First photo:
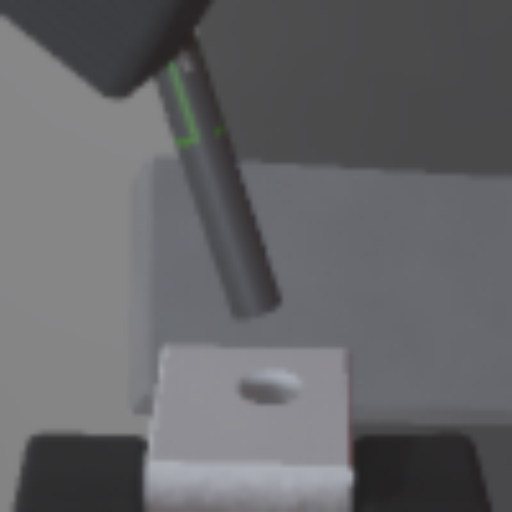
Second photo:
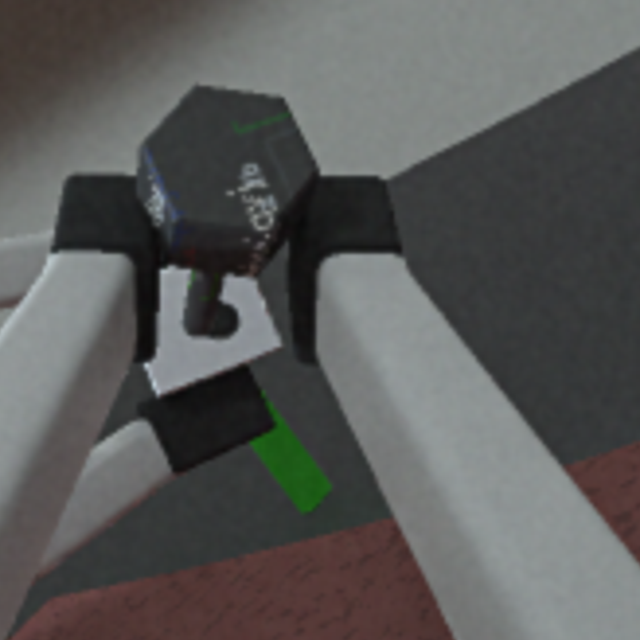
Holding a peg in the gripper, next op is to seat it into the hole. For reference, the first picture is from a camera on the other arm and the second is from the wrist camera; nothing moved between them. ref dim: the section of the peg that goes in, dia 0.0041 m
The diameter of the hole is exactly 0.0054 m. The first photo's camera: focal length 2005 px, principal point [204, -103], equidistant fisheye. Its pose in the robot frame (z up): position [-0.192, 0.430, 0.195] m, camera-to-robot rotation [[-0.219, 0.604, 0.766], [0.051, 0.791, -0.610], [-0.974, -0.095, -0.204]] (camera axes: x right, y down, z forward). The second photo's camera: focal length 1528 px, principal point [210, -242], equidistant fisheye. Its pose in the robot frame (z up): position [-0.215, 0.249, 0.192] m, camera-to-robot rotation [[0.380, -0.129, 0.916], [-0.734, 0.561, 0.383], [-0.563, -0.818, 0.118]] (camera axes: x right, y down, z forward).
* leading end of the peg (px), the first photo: [257, 309]
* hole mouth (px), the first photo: [270, 387]
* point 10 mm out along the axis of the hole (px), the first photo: [271, 281]
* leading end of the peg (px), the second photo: [198, 323]
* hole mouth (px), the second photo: [219, 321]
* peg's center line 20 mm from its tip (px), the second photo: [209, 265]
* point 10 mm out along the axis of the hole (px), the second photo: [220, 323]
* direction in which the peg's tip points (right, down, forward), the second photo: [-0.07, 0.65, 0.76]
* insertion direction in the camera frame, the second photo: [-0.01, 0.34, 0.94]
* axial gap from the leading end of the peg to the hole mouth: 9 mm
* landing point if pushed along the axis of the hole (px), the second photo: [198, 321]
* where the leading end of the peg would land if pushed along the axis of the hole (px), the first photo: [256, 404]

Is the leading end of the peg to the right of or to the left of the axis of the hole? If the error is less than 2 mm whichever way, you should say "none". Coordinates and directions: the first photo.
none

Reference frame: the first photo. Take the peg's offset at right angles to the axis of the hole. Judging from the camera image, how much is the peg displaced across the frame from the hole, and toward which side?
1 mm toward the left

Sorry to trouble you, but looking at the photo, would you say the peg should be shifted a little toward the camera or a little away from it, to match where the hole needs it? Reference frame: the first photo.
away

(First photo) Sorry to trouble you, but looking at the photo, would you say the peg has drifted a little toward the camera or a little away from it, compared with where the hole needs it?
toward

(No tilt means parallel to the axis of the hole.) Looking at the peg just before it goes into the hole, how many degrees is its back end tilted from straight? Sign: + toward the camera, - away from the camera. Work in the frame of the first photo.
-12°

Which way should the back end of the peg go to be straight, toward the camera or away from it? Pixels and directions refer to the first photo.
Toward the camera, by 12°.

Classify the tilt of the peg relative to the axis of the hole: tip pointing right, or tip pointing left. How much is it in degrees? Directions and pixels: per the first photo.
18° right

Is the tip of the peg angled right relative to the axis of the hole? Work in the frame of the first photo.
yes
